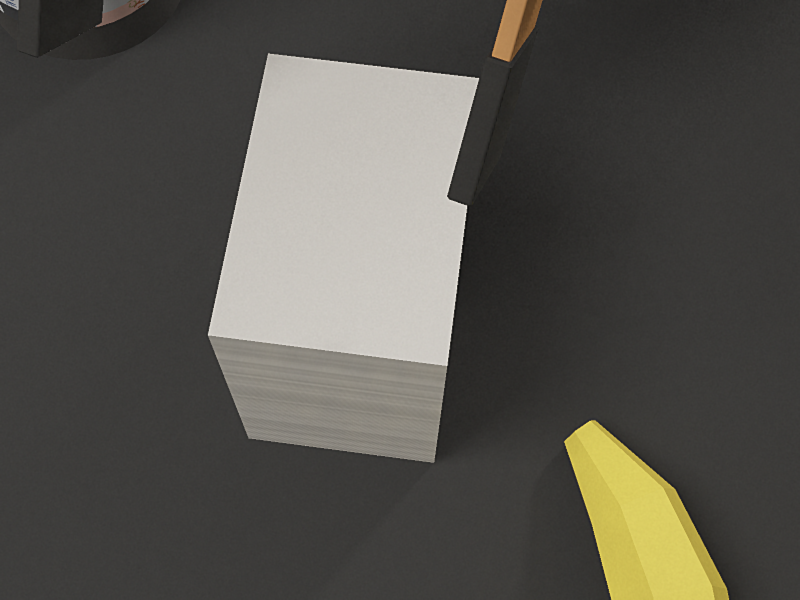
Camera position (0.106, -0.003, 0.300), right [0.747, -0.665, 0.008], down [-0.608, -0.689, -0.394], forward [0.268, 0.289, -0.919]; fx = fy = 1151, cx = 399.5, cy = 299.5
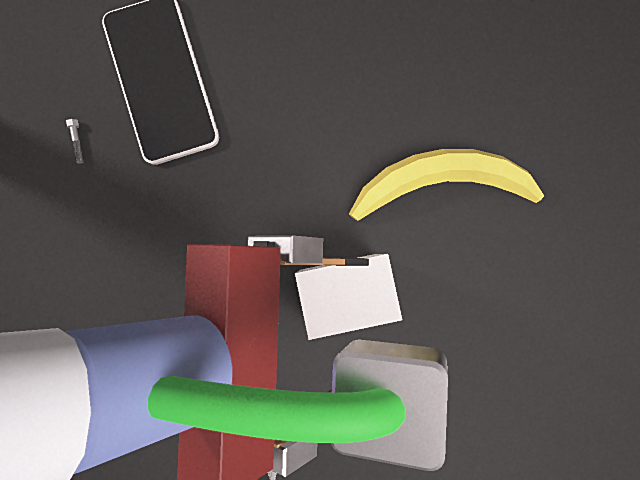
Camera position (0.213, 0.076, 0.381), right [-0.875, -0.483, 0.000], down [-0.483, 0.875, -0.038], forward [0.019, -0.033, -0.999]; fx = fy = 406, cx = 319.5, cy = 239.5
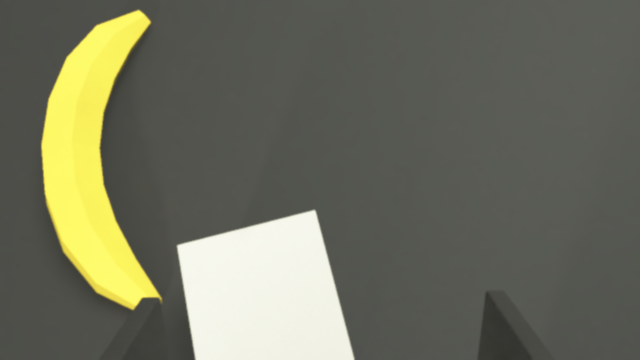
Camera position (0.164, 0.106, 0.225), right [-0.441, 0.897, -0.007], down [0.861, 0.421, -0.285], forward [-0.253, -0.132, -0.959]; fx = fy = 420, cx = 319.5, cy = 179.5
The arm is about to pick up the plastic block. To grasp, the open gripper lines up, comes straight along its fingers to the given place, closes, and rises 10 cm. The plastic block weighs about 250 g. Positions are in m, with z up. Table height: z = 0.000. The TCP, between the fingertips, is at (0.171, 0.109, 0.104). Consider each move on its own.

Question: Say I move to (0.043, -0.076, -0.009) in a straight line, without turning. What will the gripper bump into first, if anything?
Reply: The banana

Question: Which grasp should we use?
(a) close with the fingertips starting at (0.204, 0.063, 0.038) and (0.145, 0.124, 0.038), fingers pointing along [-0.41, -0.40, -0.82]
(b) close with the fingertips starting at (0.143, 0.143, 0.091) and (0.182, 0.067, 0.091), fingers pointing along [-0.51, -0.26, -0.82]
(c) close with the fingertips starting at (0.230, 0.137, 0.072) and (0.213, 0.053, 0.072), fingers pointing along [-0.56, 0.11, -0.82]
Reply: (a)

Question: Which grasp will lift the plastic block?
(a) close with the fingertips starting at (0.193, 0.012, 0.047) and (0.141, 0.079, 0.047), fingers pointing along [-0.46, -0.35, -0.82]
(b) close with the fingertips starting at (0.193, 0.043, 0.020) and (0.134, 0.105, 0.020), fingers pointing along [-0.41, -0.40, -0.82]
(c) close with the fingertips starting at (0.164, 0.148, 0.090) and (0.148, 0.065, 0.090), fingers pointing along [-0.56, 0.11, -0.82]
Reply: (b)

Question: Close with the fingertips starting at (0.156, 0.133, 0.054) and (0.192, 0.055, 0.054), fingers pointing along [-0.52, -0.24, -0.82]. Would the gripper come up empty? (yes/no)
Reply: no

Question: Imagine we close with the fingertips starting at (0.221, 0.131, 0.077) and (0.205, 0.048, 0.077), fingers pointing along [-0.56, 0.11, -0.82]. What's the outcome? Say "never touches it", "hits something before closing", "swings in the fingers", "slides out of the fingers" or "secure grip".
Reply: slides out of the fingers
